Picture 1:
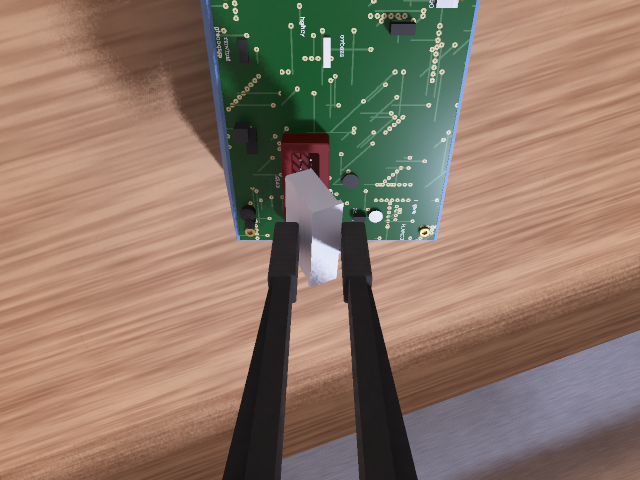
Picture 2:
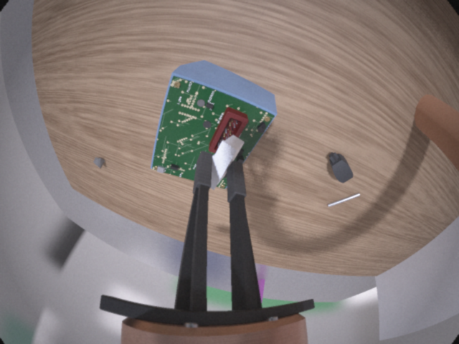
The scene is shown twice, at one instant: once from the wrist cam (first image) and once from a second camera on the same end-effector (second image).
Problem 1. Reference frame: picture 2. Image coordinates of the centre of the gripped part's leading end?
(228, 156)
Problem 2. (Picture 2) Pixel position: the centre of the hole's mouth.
(227, 136)
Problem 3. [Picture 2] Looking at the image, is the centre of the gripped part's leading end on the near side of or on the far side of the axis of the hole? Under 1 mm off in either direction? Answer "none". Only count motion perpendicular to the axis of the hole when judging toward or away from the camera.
far side
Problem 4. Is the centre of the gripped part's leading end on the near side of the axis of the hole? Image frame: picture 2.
no
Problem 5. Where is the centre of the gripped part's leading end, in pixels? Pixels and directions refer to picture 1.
(298, 210)
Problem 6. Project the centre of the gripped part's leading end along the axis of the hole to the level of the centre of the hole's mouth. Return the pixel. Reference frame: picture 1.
(300, 183)
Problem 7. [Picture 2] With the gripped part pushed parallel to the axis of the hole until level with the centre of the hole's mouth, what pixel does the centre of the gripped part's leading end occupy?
(227, 141)
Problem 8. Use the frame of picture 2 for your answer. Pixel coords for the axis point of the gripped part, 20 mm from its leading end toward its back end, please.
(219, 165)
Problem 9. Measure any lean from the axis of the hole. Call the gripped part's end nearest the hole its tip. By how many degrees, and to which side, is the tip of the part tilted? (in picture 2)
20° to the right
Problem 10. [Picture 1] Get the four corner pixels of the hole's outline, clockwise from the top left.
(290, 152), (319, 152), (319, 228), (293, 228)
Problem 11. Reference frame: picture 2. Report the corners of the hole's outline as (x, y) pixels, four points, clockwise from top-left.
(230, 117), (242, 122), (224, 153), (213, 149)
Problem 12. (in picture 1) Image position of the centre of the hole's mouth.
(306, 192)
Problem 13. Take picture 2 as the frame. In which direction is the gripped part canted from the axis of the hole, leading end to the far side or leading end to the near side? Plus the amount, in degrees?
far side, 21°
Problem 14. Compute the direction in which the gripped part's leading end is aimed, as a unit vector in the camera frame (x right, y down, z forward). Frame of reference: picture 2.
[0.33, -0.42, 0.84]
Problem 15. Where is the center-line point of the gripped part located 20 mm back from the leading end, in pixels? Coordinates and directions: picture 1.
(322, 243)
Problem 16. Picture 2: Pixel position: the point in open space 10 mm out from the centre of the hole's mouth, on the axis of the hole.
(227, 143)
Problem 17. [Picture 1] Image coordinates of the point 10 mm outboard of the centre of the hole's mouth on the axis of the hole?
(305, 205)
